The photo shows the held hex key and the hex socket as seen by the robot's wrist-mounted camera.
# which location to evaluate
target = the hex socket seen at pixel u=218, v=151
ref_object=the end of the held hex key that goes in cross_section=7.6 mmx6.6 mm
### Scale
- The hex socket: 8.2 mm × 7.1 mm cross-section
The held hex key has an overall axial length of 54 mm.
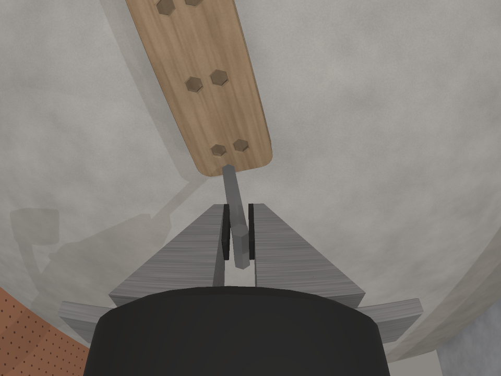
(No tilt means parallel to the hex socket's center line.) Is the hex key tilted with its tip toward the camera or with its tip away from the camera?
It's tilted 7° with its tip away from the camera.
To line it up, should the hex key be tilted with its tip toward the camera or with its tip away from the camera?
Tilt it 7° with its tip toward the camera.
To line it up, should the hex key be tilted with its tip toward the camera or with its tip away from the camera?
Tilt it 7° with its tip toward the camera.
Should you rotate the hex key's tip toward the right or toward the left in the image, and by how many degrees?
Toward the right, 8°
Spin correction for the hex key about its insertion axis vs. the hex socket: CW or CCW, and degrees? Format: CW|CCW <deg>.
CCW 13
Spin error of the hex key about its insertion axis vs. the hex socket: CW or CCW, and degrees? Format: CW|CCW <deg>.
CW 13
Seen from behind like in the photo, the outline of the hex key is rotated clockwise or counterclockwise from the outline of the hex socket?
clockwise
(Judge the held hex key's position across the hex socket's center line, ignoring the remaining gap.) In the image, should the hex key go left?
Yes
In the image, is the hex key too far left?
No
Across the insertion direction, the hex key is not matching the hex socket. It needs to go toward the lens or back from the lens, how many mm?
Toward the lens, 9.6 mm.
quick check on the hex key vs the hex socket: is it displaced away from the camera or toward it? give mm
away from the camera, 9.6 mm
